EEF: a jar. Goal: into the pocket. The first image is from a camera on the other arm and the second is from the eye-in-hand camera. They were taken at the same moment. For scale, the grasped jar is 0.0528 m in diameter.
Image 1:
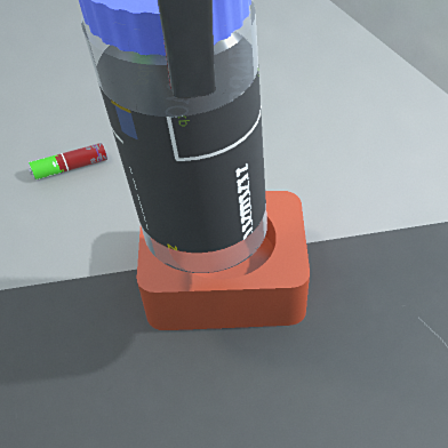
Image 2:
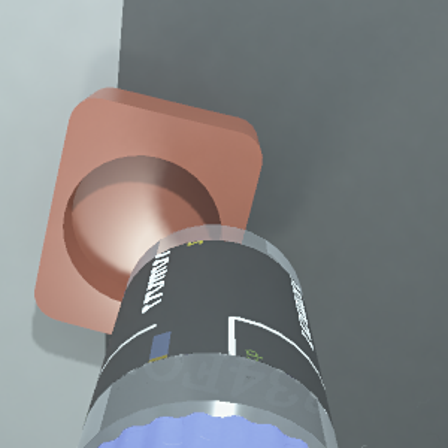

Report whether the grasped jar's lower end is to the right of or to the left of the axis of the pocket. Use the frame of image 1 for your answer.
Left
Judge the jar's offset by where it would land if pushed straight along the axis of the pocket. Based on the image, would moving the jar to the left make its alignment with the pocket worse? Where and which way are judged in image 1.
Yes
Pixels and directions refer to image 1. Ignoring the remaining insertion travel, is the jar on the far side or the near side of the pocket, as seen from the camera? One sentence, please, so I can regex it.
It is on the near side.
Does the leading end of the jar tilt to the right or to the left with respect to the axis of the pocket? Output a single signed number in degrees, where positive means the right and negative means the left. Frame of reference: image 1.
3
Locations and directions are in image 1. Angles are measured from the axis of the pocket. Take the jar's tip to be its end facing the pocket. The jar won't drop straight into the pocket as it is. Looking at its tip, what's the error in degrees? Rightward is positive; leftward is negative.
+3°
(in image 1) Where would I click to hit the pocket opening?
[222, 237]
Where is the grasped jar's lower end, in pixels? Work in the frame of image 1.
[206, 228]
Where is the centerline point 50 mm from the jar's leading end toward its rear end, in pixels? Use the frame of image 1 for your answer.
[189, 133]
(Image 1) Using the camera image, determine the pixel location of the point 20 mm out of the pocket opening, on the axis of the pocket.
[219, 207]
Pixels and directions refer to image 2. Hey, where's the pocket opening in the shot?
[141, 233]
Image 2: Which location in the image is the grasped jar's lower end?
[213, 303]
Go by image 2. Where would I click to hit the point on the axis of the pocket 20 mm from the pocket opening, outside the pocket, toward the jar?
[134, 251]
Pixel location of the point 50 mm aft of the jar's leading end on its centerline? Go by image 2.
[210, 391]
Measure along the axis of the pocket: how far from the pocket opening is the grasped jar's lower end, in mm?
34.3 mm
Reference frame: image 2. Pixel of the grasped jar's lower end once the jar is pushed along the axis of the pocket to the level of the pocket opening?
[215, 265]
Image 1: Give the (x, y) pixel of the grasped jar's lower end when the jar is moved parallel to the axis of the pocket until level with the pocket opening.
[211, 279]
